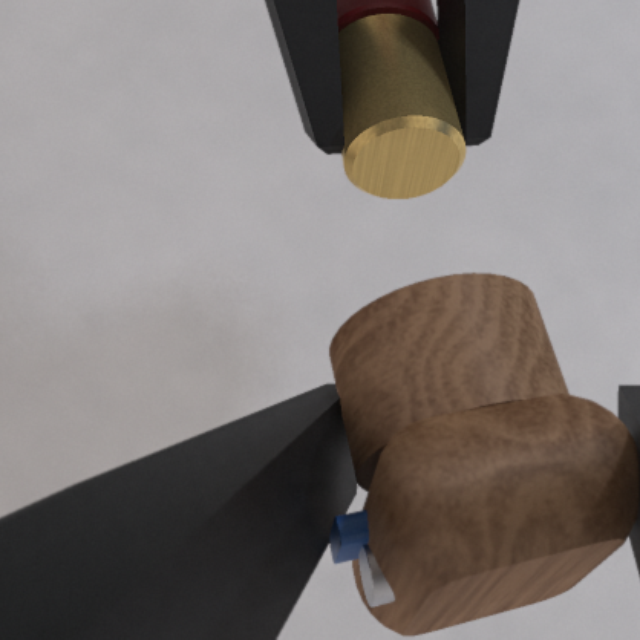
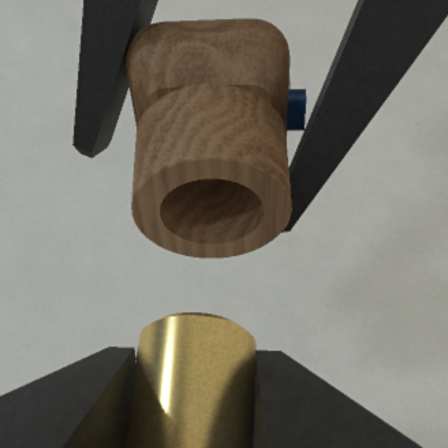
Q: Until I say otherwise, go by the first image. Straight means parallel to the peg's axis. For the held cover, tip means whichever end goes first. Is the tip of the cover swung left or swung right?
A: It's swung left.
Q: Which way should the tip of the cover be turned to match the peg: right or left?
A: Right
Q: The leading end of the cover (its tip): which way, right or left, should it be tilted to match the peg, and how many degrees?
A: Right, 3°
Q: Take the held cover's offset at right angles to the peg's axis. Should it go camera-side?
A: Yes.
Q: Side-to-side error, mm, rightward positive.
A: -1.4 mm
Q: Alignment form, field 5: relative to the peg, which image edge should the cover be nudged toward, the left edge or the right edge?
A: Right edge
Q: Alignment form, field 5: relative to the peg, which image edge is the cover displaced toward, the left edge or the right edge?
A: Left edge
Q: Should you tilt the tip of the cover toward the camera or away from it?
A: away
